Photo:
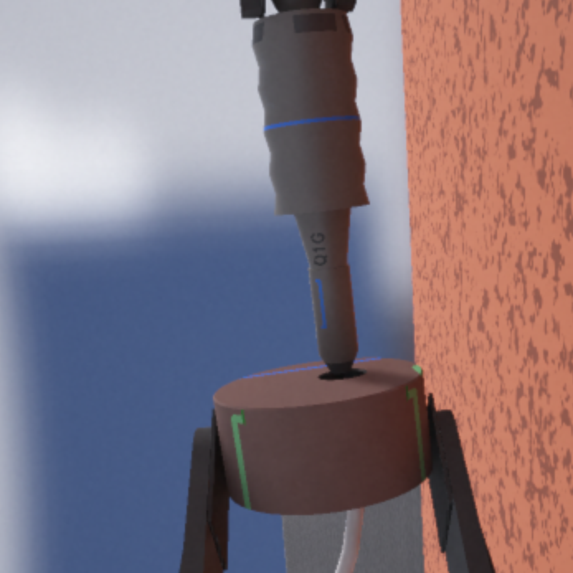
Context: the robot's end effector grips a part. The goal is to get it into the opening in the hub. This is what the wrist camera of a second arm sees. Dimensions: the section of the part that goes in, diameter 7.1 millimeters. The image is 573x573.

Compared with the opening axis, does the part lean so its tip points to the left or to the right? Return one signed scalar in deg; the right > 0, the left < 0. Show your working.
Tip at (340, 371)
50 mm back along its center line: (305, 67)
If it were straight, that would be at (303, 70)
The difference has a component of 2.6 px to the right
At about 6.24 px/mm, that's 2.6 / 6.24 = 0.4 mm
Its back end leans asin(0.4 / 50) = 0° that way
Answer: 0

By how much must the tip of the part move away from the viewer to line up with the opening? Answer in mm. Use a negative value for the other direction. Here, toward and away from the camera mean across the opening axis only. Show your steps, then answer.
Tip at (340, 371), opening at (342, 374)
Gap along the axis ≈ 0.2 mm
Pushed straight in, it lands at (341, 372)
Its miss has a component of 2.1 px away from the viewer
Scale that way ≈ 1.13 px/mm
Offset = 2.1 / 1.13 = 1.9 mm
Answer: -1.9

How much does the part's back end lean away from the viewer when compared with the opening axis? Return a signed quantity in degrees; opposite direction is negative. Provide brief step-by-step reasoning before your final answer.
Tip at (340, 371)
50 mm back along its center line: (305, 67)
If it were straight, that would be at (303, 70)
The difference has a component of 3.0 px toward the viewer
At about 1.21 px/mm, that's 3.0 / 1.21 = 2.5 mm
Its back end leans asin(2.5 / 50) = 3° that way, so its tip points away from the viewer
Answer: -3
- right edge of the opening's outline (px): (365, 371)
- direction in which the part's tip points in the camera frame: [0.11, 0.96, 0.27]
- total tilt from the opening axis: 3°
